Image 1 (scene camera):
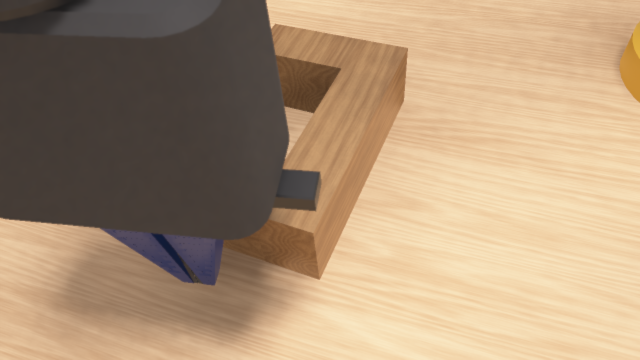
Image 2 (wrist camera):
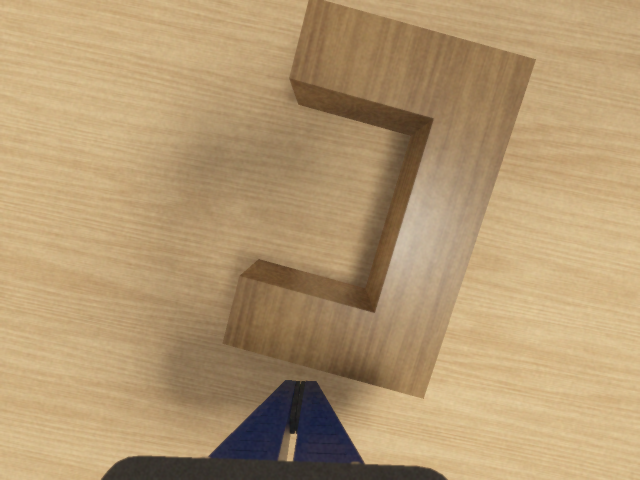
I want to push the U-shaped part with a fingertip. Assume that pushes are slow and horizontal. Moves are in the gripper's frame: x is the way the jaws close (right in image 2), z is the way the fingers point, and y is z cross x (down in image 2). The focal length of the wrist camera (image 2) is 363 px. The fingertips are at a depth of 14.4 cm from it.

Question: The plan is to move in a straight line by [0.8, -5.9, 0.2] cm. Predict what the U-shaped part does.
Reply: It slides, and turns clockwise by about 5° (seen from above).
